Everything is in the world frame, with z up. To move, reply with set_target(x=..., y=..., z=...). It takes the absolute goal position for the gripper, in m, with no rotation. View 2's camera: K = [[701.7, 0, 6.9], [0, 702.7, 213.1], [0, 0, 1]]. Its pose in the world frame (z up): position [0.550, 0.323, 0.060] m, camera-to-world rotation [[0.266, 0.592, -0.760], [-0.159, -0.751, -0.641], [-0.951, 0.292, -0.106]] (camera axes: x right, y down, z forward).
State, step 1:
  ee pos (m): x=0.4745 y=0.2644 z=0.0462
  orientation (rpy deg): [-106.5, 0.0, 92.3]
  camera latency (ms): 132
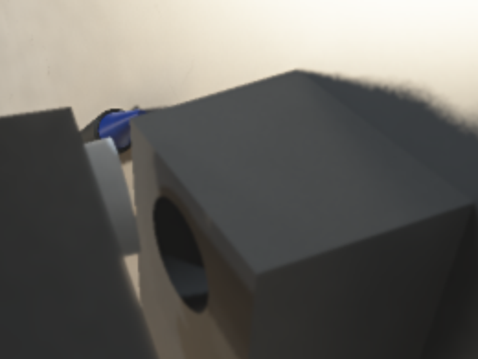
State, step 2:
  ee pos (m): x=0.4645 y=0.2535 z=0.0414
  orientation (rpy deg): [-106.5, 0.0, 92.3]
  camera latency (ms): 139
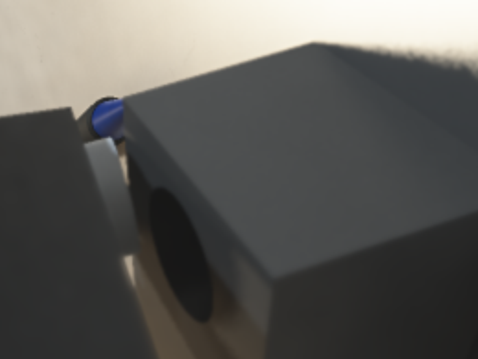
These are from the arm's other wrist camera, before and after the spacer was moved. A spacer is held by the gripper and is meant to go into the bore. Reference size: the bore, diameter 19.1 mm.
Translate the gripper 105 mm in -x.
set_target(x=0.3595, y=0.2535, z=0.0414)
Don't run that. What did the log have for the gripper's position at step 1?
x=0.4745 y=0.2644 z=0.0462
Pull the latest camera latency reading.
139 ms
